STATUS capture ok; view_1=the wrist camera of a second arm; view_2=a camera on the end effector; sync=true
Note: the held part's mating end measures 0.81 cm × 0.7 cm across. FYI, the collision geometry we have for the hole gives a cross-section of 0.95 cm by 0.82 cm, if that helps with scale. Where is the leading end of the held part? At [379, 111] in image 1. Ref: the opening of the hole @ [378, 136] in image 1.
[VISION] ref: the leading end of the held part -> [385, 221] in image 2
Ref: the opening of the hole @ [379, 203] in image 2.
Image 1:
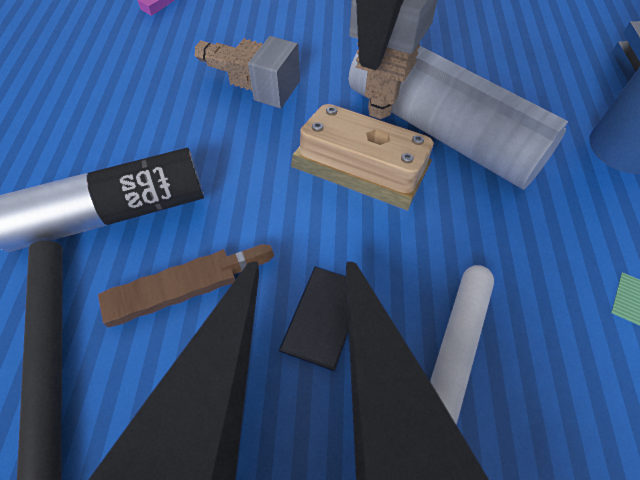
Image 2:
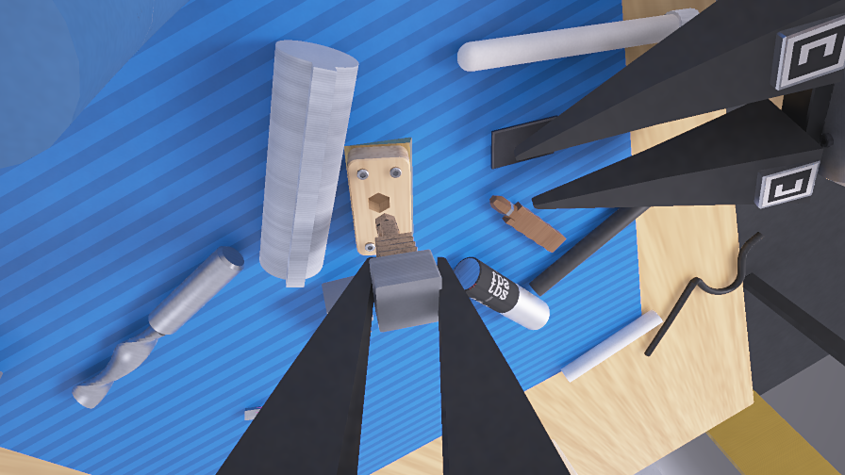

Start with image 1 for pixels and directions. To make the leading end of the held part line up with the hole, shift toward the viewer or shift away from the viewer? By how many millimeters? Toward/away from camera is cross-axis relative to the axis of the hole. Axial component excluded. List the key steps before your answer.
Image 1: tip at [379, 111], hole at [378, 136]
Image 2: tip at [385, 221], hole at [379, 203]
Let g be the gap along the axis, d the offset away from image 1's camera, and s the offset to the right in image 1
s ≈ -1.4 mm
In image 1 it looks 8.2 mm out along the axis: 0.82 g + 0.57 d = 8.2
In image 2 it looks 1.7 mm across the axis (right is positive): -0.97 d - 0.26 s = 1.7
Solving: g = 11.0 mm, d = -1.4 mm
Final answer: away, 1.4 mm

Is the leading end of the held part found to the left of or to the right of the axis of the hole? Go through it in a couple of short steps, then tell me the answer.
Tip at [379, 111], hole at [378, 136]
Gap along the axis ≈ 11.0 mm
Pushed straight in, it lands at [373, 138]
Its miss has a component of 3.9 px to the left
Scale that way ≈ 2.82 px/mm
Offset = 3.9 / 2.82 = 1.4 mm
Final answer: left

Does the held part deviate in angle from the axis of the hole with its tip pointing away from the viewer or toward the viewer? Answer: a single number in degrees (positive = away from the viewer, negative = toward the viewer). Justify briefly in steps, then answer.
If it were straight, the held part would be seen about 58° from end-on
It's seen about 51° from end-on
Its rear end leans 58 - 51 = 7° toward the viewer, so its tip points away from the viewer
Final answer: 7

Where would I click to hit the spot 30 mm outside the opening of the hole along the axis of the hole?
[394, 56]

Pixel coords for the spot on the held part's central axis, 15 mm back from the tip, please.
[384, 73]

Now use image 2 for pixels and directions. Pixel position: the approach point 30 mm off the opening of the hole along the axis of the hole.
[382, 253]

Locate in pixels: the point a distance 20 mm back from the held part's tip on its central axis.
[395, 256]

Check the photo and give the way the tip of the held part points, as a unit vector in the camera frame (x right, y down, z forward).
[-0.24, -0.60, 0.76]

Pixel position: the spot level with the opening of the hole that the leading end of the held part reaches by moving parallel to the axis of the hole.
[383, 204]

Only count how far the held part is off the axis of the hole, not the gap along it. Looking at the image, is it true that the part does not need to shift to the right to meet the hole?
Yes
